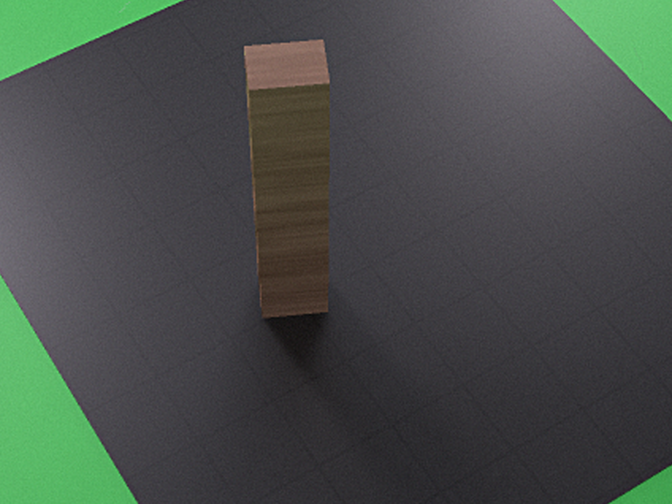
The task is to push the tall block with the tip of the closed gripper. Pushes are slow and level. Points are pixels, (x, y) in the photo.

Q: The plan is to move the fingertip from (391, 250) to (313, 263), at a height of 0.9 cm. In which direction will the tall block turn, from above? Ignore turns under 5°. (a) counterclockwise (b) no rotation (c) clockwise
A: a
